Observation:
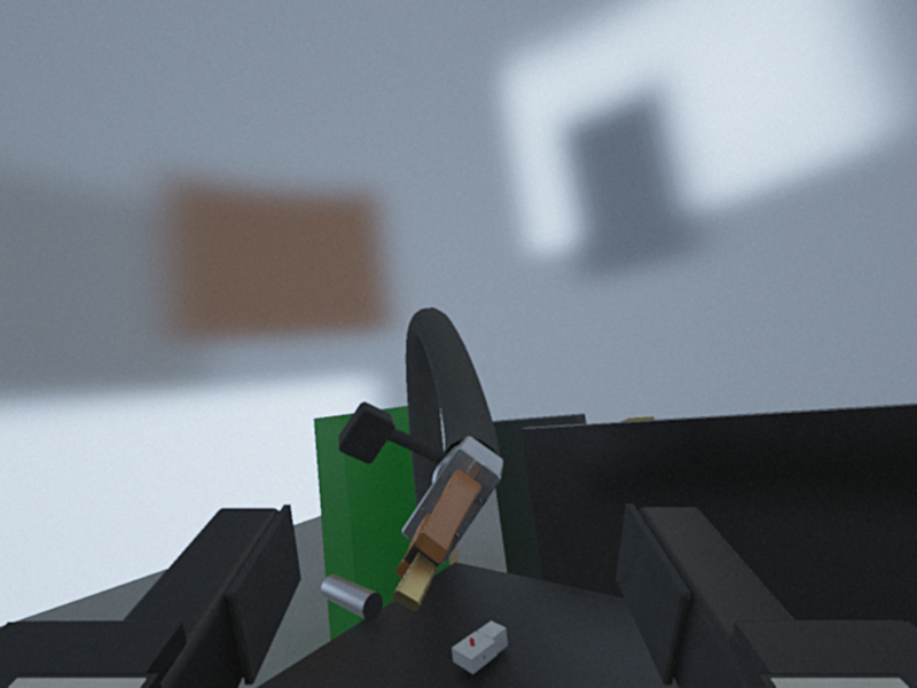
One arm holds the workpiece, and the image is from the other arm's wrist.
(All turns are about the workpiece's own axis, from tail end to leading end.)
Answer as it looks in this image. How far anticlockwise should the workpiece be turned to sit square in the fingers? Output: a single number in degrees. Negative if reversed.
-10
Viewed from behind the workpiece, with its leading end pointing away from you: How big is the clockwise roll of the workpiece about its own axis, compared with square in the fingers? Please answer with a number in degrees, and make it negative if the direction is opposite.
10
